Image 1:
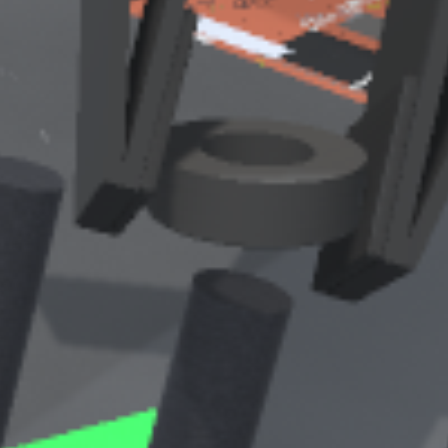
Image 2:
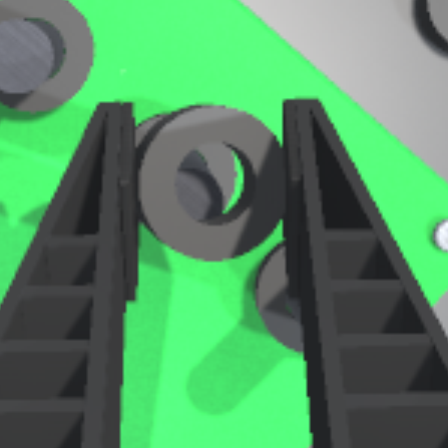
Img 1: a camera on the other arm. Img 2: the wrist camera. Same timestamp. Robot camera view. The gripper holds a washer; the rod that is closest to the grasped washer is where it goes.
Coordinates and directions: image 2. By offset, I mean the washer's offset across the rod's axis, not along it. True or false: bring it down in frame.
True
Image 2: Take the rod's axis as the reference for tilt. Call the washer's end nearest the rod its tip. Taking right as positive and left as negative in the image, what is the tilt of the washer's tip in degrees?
-11°
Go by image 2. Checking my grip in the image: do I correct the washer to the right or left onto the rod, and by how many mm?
Left, 1 mm
